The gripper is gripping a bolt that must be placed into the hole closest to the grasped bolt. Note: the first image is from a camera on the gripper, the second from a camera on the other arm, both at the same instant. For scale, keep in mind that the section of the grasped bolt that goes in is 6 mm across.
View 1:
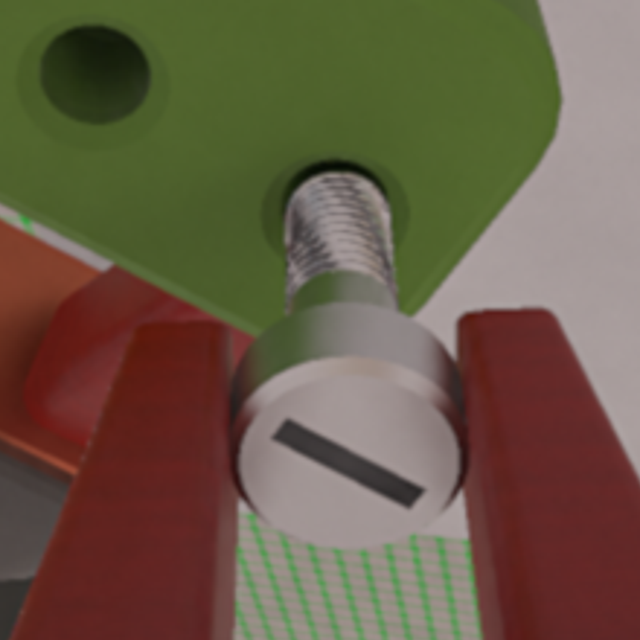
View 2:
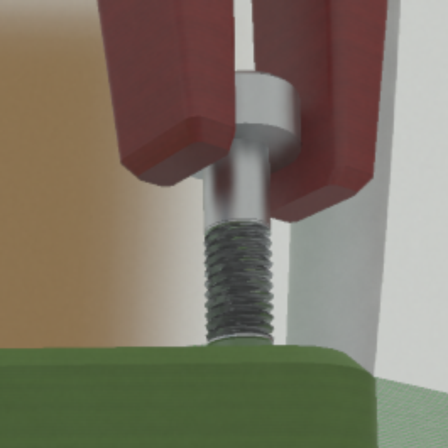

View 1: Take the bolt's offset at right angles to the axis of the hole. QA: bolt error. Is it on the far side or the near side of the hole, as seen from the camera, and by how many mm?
Near side, 2 mm
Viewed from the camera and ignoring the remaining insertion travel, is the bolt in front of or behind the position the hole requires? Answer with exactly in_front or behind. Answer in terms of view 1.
in_front
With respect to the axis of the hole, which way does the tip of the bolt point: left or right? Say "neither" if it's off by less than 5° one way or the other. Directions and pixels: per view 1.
neither
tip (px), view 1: (337, 214)
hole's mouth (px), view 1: (335, 216)
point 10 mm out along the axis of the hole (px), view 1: (339, 312)
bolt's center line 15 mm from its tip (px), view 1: (344, 368)
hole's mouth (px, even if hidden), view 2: (254, 374)
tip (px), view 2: (240, 346)
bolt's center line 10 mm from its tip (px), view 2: (237, 235)
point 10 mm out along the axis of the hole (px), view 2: (252, 260)
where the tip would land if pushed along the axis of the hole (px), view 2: (240, 379)
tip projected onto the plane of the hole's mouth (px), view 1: (336, 189)
